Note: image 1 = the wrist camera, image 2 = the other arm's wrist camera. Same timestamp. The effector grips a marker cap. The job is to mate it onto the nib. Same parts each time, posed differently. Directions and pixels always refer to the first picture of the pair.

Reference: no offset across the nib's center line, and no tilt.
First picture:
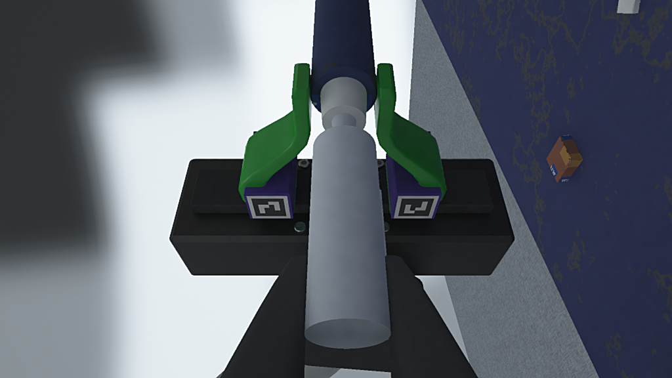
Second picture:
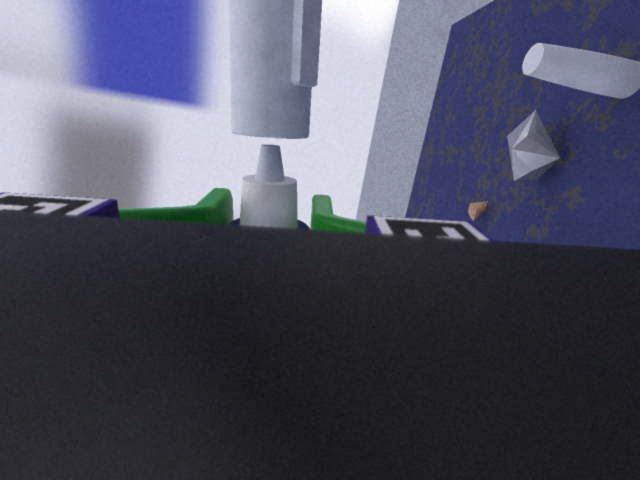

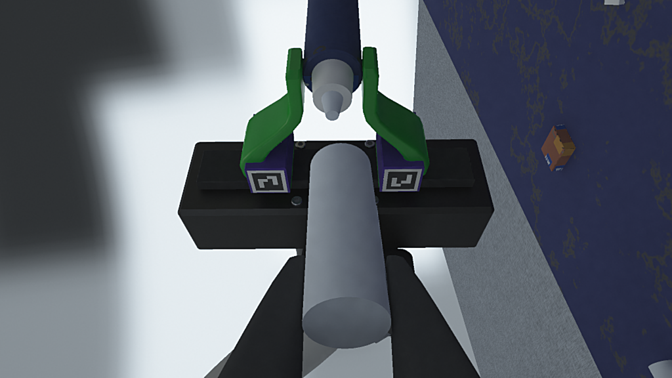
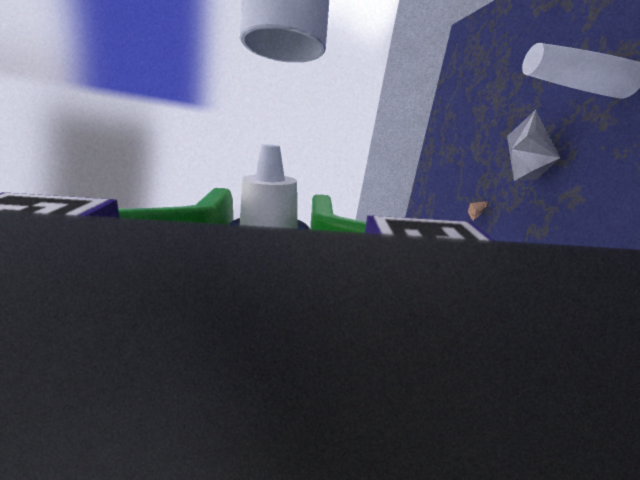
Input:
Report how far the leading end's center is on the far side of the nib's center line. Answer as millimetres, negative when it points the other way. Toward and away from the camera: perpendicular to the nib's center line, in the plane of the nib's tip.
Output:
2.1
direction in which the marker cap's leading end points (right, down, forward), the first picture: [-0.02, -0.63, 0.78]

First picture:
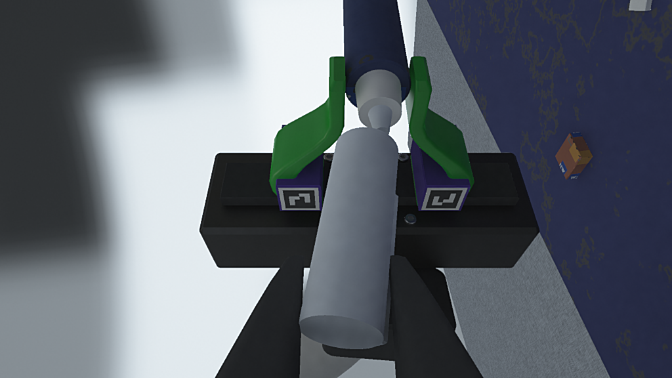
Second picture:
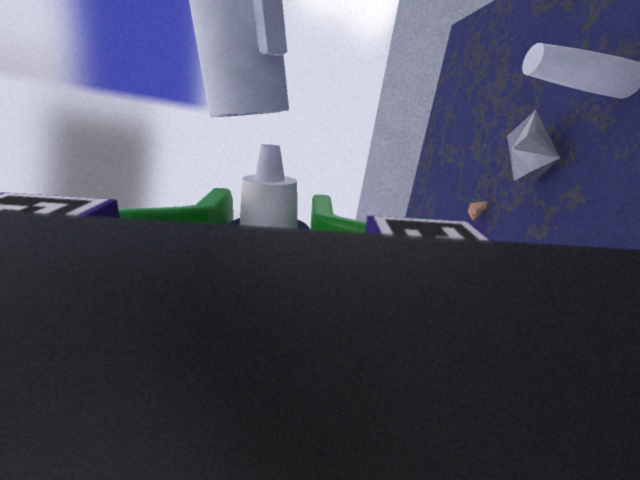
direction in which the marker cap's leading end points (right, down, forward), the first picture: [0.15, -0.77, 0.62]

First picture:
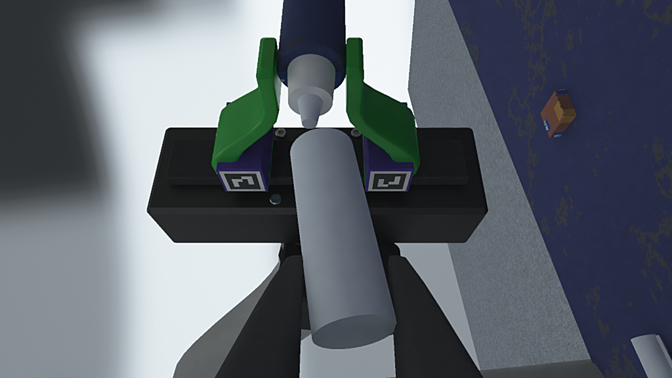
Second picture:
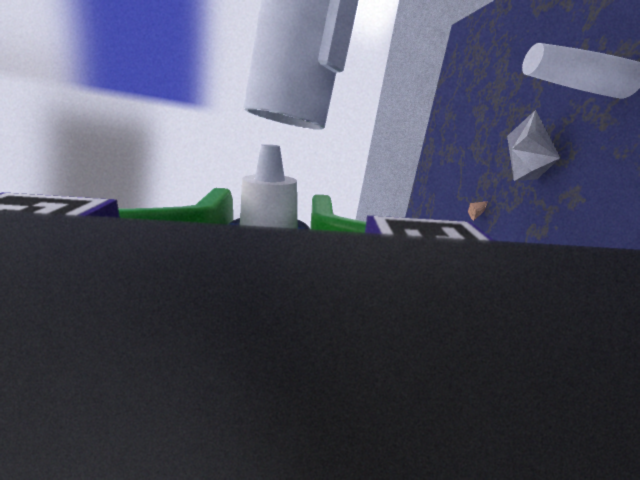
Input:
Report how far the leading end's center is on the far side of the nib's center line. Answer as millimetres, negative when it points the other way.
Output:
4.4
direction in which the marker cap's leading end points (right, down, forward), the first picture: [-0.15, -0.77, 0.63]

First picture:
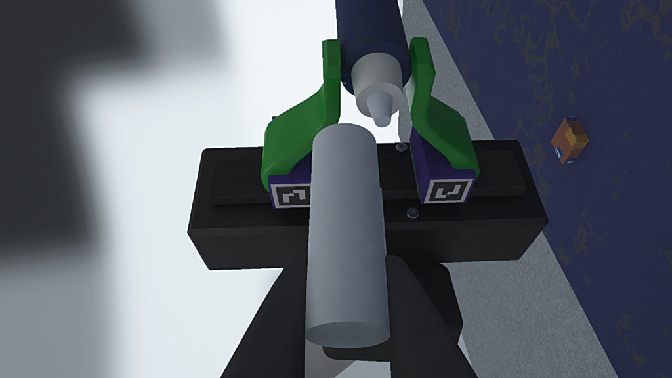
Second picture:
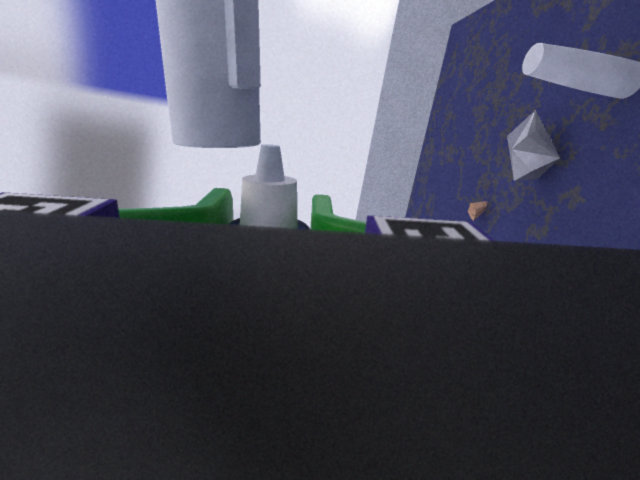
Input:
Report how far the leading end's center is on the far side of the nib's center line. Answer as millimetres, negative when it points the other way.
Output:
7.1
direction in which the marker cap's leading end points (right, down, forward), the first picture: [0.00, -0.81, 0.59]

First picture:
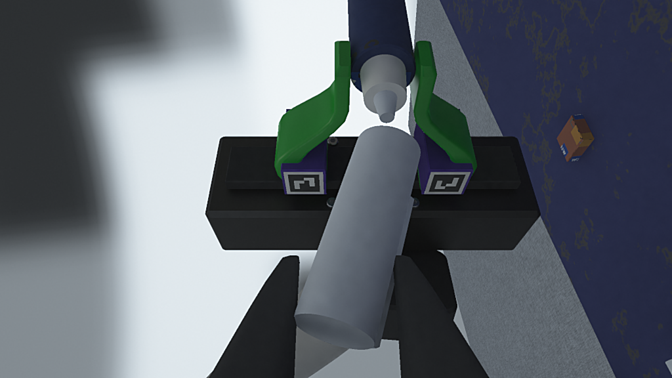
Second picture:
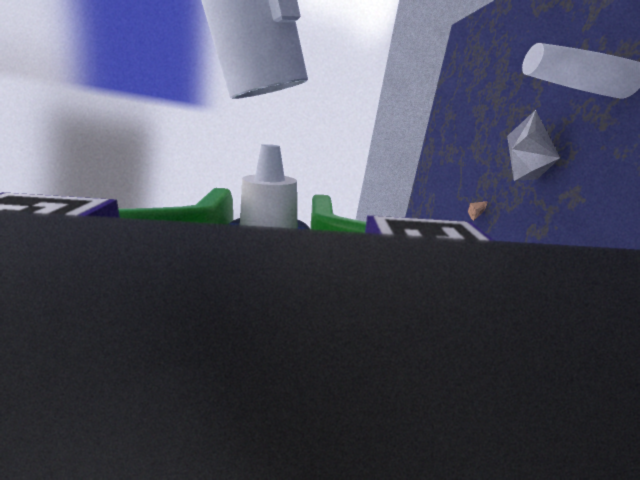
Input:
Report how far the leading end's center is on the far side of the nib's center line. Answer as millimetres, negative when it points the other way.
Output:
-0.4
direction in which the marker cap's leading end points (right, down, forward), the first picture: [0.29, -0.78, 0.56]
